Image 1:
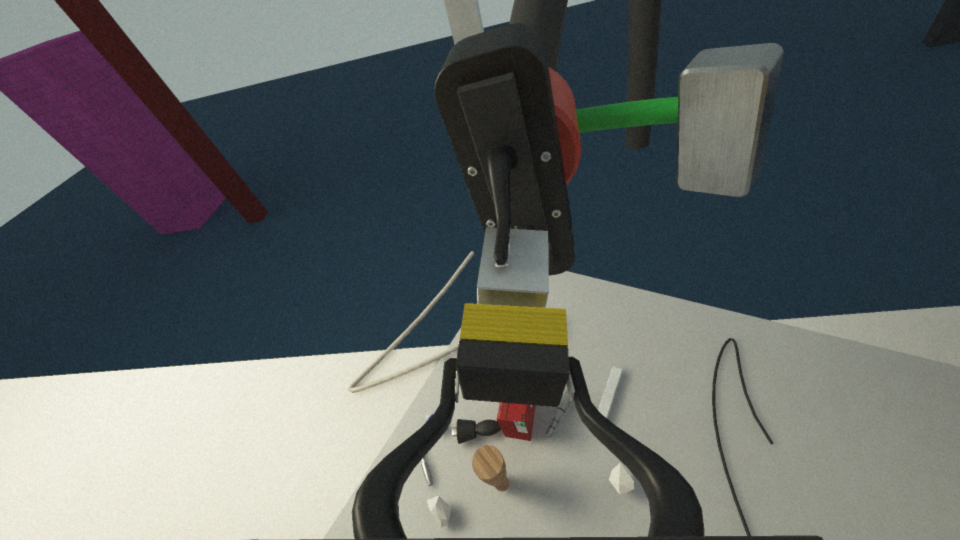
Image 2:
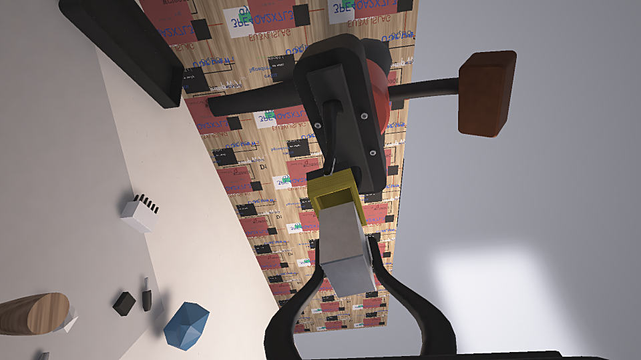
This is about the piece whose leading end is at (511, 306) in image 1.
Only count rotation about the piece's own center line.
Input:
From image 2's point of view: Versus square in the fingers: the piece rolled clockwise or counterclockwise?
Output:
counterclockwise
